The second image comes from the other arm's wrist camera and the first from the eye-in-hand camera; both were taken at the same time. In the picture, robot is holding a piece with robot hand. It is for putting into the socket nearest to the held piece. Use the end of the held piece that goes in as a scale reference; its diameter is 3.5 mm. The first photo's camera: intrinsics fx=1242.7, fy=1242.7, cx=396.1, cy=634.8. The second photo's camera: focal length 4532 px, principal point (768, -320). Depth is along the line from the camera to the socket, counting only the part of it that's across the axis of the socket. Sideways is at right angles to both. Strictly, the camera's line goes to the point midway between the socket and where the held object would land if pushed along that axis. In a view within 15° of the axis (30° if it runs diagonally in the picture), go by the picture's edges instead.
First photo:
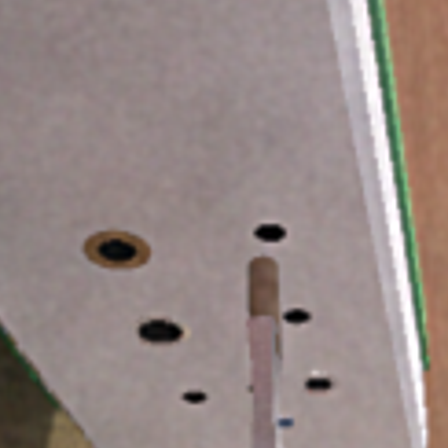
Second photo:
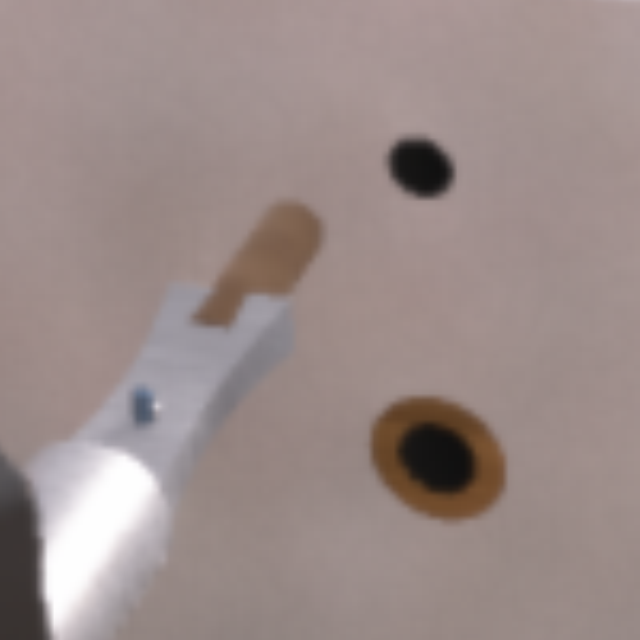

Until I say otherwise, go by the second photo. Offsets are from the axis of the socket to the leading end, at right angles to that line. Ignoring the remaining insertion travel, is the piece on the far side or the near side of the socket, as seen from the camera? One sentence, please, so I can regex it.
It is on the far side.
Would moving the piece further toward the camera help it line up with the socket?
Yes
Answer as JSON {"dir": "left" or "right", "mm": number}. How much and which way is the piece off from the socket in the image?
{"dir": "left", "mm": 3.5}
